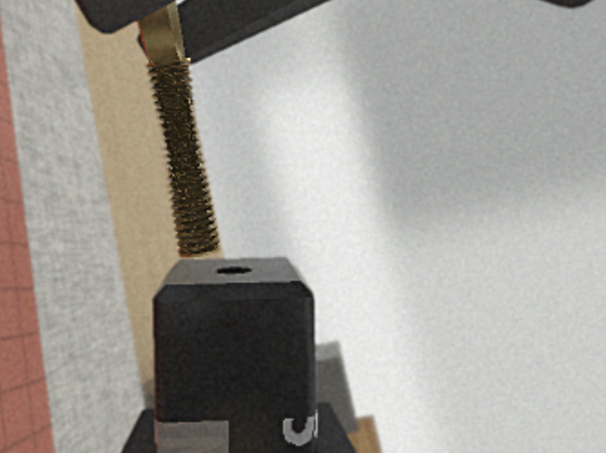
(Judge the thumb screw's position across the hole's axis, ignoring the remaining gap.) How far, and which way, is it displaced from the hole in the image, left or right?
4.1 mm left
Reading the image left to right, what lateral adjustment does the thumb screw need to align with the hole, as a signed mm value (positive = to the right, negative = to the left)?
+4.1 mm
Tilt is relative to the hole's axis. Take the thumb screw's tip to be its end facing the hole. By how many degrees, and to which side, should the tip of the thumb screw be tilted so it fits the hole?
8° to the left
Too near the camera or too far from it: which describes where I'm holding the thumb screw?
Too near the camera.
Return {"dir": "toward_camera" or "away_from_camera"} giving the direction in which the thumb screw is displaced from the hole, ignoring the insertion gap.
{"dir": "toward_camera"}
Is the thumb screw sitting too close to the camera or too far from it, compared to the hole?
Too close
